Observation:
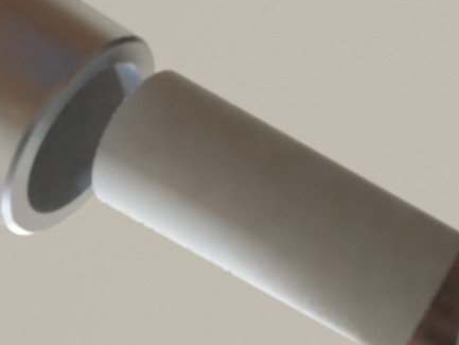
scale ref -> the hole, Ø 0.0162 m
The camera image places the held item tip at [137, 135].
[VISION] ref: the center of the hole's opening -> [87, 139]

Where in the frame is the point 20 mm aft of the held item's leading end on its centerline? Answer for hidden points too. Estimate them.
[319, 236]
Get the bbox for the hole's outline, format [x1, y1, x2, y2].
[27, 63, 141, 213]
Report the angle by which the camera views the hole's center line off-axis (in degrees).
69
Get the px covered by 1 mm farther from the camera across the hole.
4.3
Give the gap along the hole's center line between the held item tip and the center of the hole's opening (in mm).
2.6
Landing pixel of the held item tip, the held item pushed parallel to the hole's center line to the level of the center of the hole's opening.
[113, 120]
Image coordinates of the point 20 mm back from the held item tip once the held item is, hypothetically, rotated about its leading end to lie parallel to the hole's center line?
[316, 245]
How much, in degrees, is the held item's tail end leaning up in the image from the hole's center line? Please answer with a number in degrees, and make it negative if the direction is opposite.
2
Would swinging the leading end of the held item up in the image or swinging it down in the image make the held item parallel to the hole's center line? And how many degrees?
2 deg up
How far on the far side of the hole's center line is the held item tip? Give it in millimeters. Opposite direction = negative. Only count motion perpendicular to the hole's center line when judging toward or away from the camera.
2.6
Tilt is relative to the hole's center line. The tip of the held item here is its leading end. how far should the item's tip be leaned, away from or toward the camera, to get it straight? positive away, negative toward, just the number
-4°
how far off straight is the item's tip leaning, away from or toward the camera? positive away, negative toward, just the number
+4°
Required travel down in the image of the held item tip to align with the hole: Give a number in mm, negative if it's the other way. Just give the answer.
2.8
